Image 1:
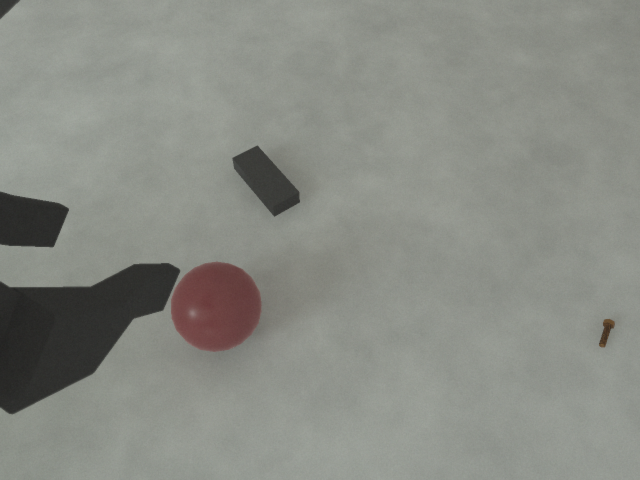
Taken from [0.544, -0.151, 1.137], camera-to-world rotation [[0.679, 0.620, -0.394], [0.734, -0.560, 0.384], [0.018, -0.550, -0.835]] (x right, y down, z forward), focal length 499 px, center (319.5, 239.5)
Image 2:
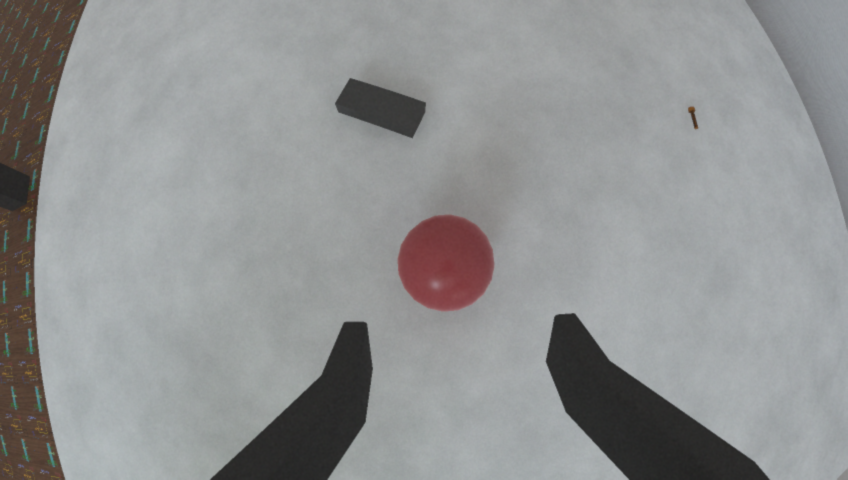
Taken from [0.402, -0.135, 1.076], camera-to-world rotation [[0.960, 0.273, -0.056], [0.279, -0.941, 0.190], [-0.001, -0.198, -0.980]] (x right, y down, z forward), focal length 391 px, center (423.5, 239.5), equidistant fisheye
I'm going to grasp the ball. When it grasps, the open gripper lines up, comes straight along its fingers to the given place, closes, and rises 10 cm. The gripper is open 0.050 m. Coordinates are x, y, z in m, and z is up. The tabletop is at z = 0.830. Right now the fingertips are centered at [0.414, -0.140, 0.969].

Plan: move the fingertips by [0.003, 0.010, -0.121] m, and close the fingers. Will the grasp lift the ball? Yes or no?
No

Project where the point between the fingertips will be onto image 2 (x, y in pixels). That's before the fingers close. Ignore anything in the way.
[452, 315]

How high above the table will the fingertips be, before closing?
0.018 m
